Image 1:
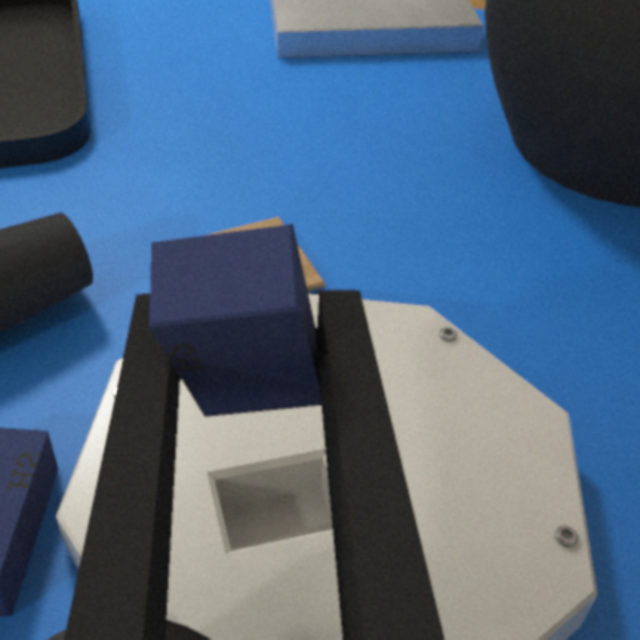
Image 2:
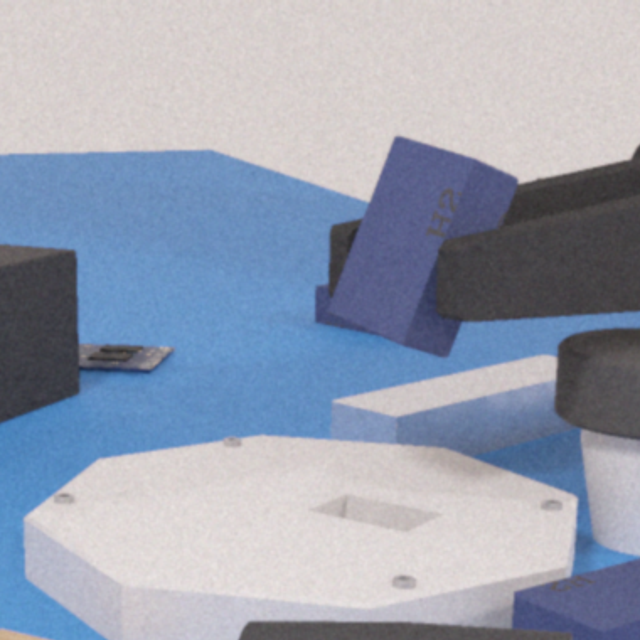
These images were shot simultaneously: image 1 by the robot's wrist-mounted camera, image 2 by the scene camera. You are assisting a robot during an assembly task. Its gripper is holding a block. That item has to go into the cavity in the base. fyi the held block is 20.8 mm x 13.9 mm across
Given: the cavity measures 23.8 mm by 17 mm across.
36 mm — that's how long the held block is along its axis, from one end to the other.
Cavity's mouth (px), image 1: [279, 498]
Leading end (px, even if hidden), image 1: [262, 375]
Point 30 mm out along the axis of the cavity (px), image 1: [281, 402]
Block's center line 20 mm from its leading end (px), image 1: [242, 325]
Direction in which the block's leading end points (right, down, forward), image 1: [0.17, 0.49, 0.86]
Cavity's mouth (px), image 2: [374, 507]
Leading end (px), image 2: [386, 336]
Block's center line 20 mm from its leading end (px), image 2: [425, 237]
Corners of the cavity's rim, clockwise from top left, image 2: [300, 506], [347, 487], [447, 508], [403, 529]
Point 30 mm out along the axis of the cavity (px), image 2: [378, 361]
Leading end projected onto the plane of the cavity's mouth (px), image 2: [381, 513]
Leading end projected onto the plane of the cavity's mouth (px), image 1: [262, 492]
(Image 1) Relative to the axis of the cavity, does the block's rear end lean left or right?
Left
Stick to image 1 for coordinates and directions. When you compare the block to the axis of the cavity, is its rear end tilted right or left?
Left
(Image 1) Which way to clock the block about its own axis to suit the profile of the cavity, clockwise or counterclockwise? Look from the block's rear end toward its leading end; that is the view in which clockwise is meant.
Counterclockwise
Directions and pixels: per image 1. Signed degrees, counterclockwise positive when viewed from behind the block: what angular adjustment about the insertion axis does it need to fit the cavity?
+12.4
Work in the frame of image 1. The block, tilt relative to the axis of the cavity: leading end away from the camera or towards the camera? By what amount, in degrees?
19.1° away
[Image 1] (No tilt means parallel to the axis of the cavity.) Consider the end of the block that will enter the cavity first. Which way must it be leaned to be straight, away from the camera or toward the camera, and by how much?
Toward the camera, 19.1°
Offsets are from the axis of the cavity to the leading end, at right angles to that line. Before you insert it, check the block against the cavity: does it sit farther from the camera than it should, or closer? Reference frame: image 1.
Farther
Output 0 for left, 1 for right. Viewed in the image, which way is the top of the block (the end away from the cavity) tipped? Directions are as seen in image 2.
1
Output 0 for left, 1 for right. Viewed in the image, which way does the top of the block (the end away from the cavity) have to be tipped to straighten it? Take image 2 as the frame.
0
